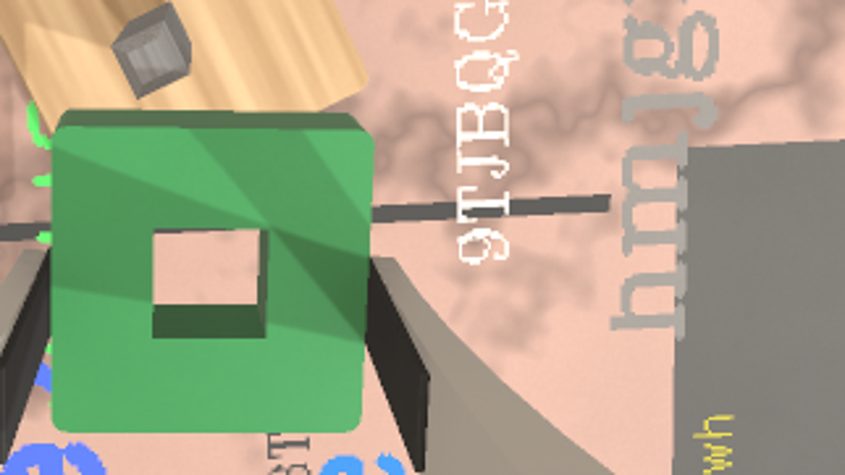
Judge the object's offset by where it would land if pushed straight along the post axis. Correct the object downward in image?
No

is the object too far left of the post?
no

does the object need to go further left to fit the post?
yes

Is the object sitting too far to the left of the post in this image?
No

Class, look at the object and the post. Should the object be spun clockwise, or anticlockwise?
anticlockwise
